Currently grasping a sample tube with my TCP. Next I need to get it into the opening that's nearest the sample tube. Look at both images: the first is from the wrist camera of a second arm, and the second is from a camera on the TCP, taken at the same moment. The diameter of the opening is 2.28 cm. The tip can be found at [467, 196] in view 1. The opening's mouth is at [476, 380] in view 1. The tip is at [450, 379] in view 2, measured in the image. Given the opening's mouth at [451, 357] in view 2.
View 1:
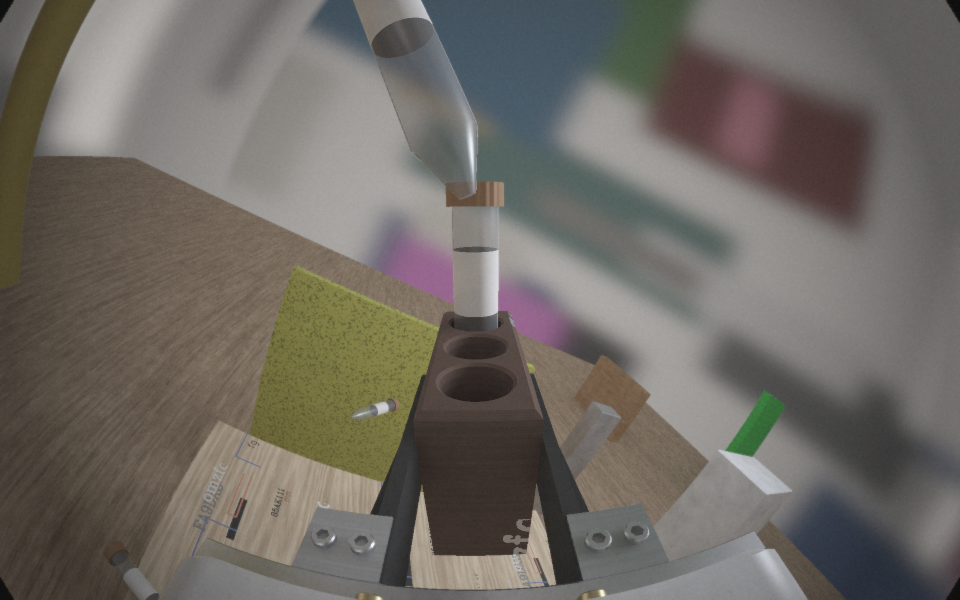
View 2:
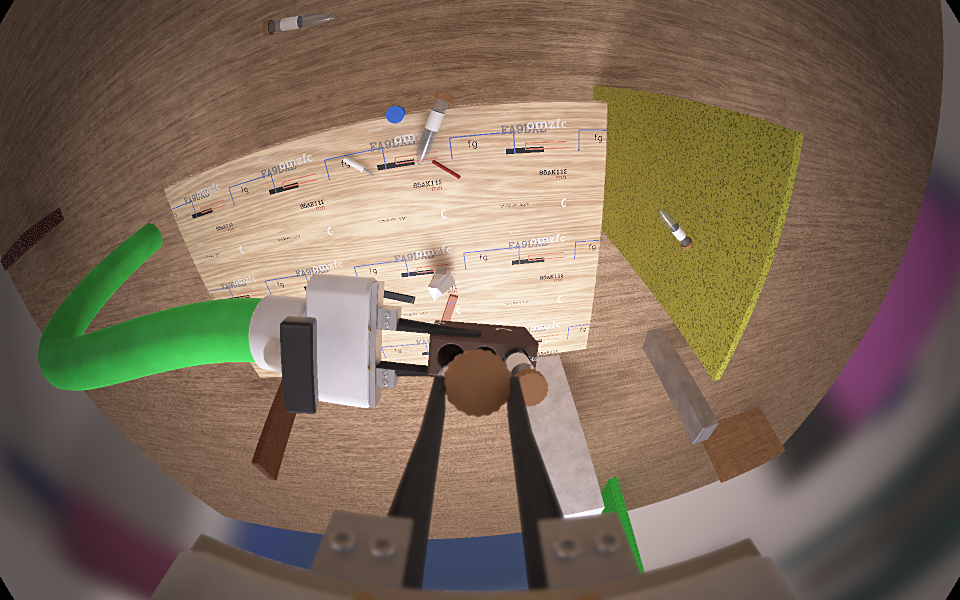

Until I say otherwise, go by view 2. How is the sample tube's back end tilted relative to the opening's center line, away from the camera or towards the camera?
Towards
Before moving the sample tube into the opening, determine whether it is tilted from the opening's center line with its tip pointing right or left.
Left
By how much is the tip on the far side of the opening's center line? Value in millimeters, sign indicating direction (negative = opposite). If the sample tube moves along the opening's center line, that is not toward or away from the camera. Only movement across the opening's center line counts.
-1.8
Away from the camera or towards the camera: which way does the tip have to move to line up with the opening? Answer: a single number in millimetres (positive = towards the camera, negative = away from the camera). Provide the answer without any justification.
-1.8
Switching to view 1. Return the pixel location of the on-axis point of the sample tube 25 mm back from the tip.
[435, 115]
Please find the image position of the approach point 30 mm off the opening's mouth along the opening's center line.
[475, 283]
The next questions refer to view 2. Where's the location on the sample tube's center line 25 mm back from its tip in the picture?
[454, 379]
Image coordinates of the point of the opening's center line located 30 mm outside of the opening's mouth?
[450, 369]
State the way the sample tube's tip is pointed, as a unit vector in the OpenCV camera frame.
[-0.18, 0.21, 0.96]
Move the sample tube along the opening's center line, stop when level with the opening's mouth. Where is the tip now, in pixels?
[452, 355]
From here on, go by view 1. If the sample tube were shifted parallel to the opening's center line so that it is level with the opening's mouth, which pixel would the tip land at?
[470, 379]
